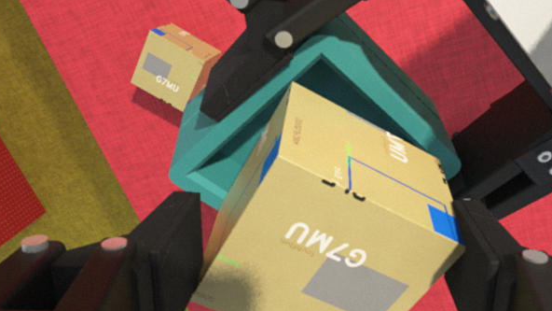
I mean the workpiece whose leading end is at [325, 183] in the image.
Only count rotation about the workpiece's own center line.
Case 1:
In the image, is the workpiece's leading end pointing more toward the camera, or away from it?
Away
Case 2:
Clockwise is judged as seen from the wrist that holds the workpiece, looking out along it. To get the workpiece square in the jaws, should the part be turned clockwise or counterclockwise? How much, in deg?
28° counterclockwise
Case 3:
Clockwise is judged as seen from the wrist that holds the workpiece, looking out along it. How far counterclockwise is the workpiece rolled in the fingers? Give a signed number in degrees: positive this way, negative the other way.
-28
